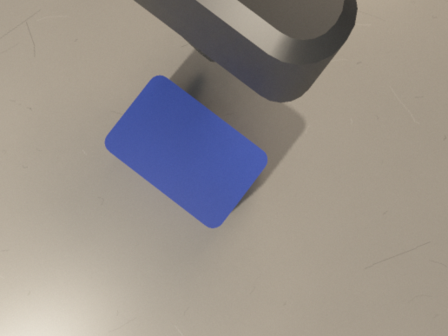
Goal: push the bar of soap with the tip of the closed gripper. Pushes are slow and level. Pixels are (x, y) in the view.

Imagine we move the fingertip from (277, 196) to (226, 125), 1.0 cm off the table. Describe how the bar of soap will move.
It slides, and turns counterclockwise by about 30° (seen from above).
